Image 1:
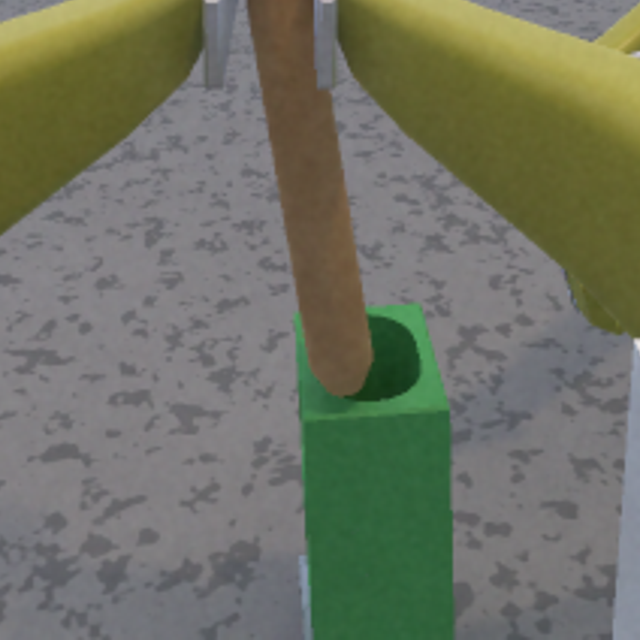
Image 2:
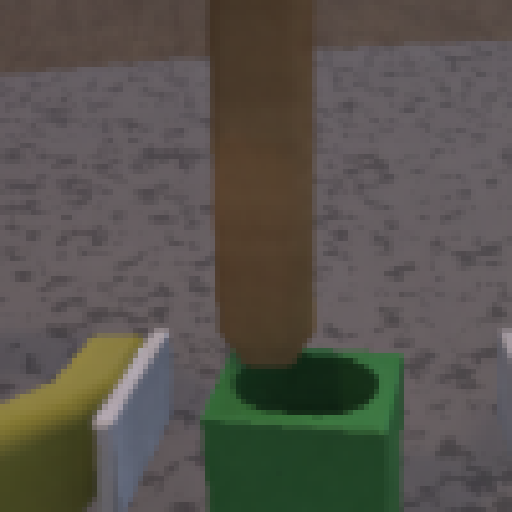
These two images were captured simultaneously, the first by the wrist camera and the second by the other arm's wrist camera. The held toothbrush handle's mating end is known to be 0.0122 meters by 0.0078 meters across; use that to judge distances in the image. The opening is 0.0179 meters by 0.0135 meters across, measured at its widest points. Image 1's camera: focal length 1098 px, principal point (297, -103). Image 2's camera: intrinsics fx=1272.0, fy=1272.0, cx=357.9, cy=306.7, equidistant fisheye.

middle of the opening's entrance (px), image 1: (366, 355)
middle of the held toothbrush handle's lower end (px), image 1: (343, 376)
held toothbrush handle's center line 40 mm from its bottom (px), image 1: (292, 74)
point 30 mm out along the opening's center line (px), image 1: (358, 137)
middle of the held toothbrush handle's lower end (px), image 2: (267, 357)
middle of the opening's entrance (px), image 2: (305, 383)
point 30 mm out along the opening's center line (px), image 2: (298, 152)
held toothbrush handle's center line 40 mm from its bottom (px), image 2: (261, 35)
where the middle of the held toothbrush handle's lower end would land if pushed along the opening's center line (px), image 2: (267, 365)
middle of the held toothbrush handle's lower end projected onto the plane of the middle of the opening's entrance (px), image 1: (343, 384)

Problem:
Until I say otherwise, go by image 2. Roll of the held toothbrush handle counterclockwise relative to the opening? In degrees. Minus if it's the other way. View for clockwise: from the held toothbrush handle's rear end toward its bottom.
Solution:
3.0

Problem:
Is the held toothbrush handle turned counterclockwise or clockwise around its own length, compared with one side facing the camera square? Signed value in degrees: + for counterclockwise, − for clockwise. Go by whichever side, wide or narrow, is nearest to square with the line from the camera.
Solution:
-9.7

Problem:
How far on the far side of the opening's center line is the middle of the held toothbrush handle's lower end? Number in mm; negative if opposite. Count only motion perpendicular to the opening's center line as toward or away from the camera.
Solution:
4.5

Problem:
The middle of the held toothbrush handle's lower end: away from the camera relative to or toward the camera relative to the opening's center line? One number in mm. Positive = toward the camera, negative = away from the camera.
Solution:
-4.5

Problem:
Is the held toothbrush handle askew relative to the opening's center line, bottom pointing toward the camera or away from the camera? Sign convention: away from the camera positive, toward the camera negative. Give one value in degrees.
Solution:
-6.2

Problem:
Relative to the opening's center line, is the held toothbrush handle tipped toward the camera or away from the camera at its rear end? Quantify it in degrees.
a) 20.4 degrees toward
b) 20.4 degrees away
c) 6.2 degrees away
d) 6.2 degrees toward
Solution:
c

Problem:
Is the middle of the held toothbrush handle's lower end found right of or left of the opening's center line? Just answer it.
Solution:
left

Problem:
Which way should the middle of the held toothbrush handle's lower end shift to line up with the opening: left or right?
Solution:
right

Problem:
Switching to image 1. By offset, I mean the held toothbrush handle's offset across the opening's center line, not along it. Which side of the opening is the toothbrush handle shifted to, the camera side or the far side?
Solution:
The camera side, 5.7 mm.

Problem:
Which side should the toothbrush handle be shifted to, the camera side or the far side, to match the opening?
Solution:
The far side, 5.7 mm.
